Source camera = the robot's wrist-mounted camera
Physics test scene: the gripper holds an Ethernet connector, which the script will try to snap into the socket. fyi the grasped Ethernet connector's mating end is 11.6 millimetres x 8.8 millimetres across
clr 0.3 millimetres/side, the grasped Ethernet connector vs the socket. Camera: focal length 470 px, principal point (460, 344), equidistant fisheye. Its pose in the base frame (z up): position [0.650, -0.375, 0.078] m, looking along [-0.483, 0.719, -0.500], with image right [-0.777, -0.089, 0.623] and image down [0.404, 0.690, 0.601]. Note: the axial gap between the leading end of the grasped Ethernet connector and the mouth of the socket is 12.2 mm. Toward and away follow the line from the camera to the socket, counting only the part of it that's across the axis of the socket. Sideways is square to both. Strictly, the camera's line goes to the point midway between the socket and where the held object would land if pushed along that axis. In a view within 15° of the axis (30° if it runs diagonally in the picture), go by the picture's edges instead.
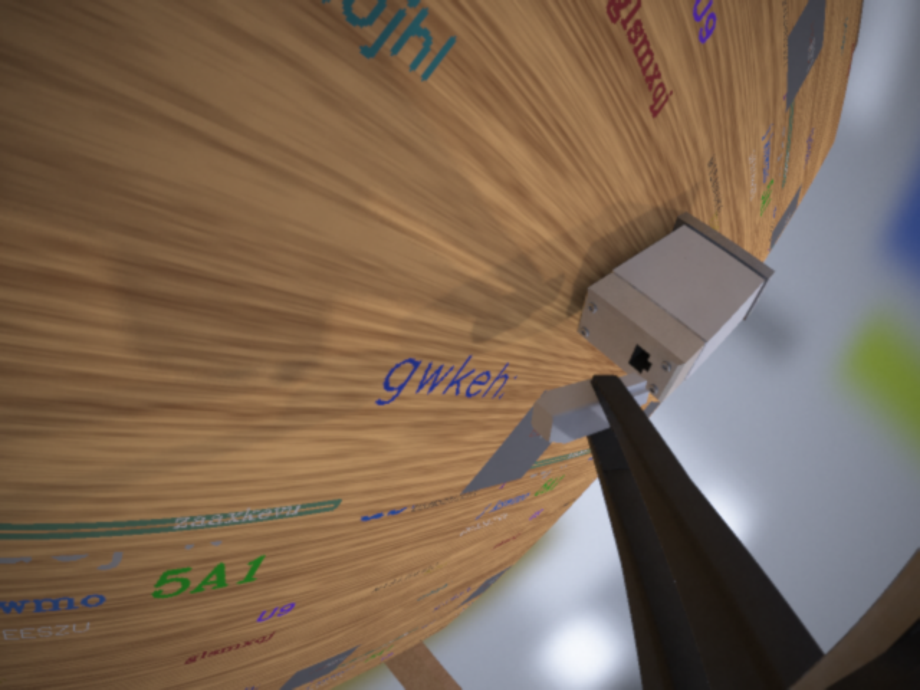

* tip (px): (637, 390)
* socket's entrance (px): (639, 359)
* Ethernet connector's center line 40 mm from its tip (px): (551, 418)
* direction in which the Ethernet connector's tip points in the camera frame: [0.90, -0.17, 0.40]
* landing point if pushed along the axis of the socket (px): (656, 373)
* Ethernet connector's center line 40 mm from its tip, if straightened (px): (564, 453)
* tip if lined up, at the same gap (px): (620, 374)
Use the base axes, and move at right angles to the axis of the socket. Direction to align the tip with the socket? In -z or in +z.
-z
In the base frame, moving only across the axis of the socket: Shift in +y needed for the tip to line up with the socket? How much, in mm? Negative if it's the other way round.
-0.1
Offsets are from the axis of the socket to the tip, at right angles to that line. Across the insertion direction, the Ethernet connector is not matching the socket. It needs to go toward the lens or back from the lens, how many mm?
Back from the lens, 2.2 mm.
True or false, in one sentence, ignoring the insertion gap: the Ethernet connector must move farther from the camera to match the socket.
True, it must move farther from the camera.
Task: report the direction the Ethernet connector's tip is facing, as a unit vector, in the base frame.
[-0.96, 0.09, 0.25]
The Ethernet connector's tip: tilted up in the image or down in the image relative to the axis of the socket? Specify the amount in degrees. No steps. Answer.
down, 17°
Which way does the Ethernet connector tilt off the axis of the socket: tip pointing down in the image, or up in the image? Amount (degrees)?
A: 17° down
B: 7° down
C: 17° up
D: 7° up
A
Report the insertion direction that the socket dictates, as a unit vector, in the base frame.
[-1.00, -0.09, 0.00]
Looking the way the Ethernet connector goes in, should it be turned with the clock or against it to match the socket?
With it
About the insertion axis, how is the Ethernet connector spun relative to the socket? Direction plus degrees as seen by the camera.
CCW 20°
